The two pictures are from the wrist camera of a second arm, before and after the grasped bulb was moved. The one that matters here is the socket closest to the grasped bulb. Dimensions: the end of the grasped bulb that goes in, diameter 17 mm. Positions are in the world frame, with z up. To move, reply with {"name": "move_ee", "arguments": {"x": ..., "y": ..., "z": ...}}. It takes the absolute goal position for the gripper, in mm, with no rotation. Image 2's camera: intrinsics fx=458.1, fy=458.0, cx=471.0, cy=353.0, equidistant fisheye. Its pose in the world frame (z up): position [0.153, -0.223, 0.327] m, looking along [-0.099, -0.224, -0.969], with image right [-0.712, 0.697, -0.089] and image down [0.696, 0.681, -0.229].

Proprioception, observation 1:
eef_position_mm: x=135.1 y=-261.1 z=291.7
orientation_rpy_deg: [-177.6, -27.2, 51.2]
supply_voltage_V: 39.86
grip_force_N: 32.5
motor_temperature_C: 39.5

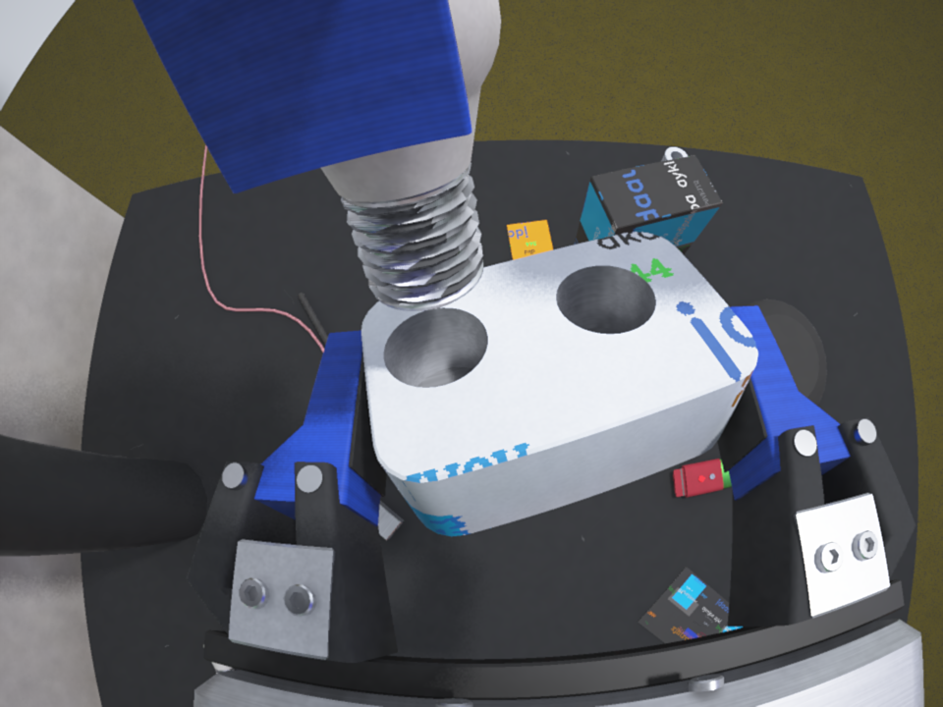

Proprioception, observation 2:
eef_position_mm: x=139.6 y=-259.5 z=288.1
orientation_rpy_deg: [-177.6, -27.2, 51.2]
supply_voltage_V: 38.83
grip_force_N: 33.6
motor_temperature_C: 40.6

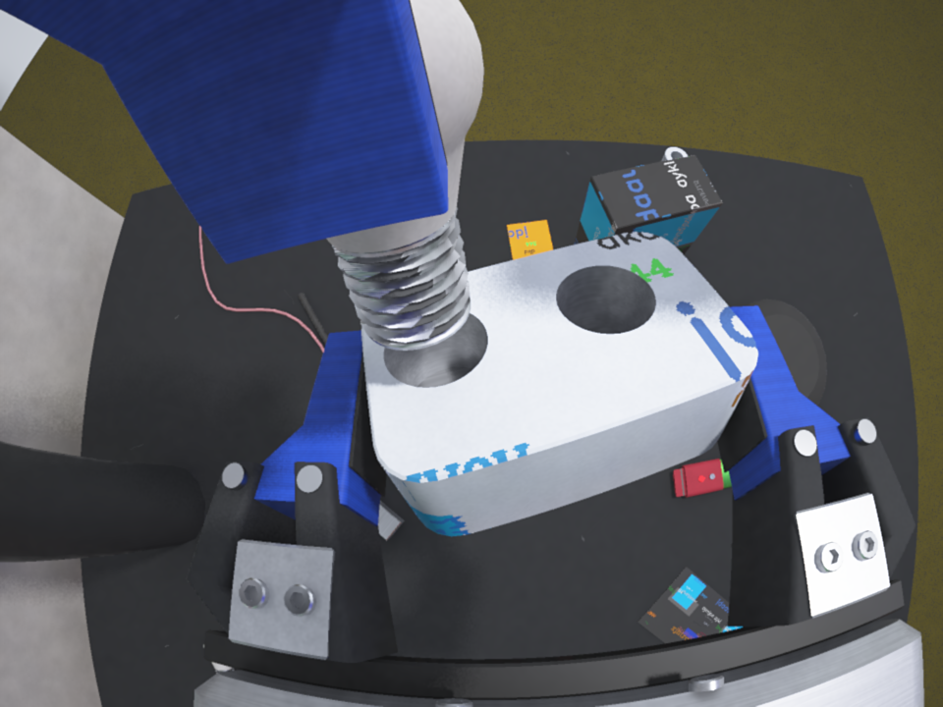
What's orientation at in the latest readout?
[-177.6, -27.2, 51.2]

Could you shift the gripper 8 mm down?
{"name": "move_ee", "arguments": {"x": 139.6, "y": -259.5, "z": 280.1}}

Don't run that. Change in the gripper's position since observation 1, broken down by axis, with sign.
x=4.5 y=1.6 z=-3.6
